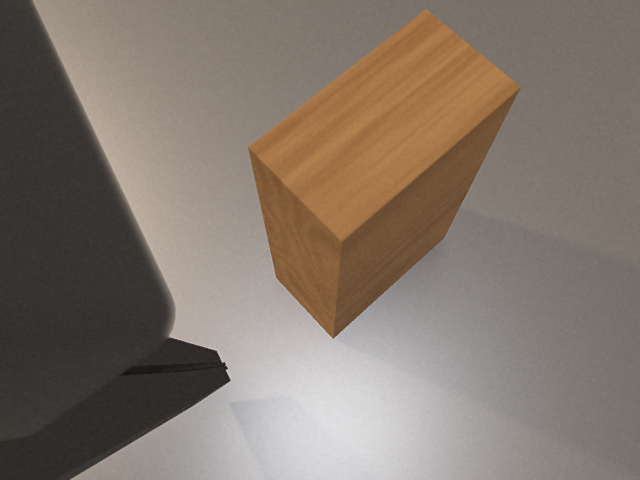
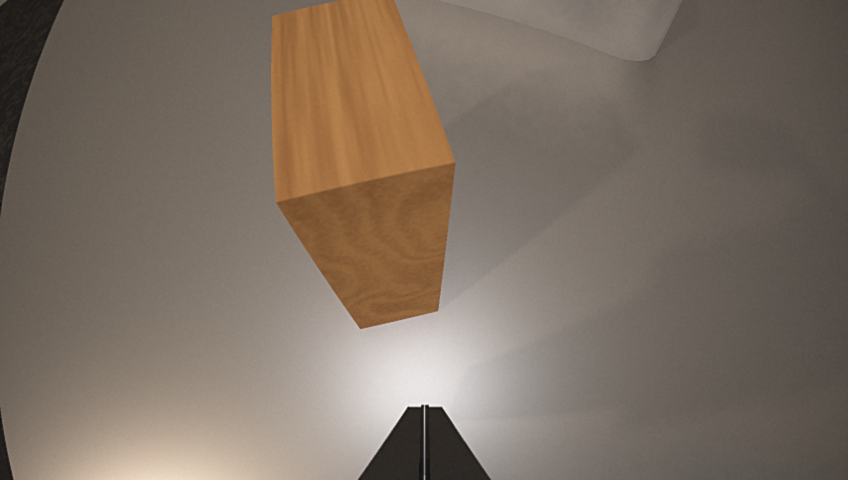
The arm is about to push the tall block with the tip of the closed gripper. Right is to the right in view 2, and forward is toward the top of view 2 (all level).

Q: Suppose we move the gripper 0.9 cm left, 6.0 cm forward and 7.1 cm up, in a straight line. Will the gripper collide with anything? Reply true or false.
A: true

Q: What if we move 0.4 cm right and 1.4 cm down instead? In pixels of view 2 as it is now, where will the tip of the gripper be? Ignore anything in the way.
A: (437, 424)

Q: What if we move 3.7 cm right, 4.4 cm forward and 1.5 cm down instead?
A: (521, 306)

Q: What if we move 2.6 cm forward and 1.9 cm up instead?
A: (424, 335)
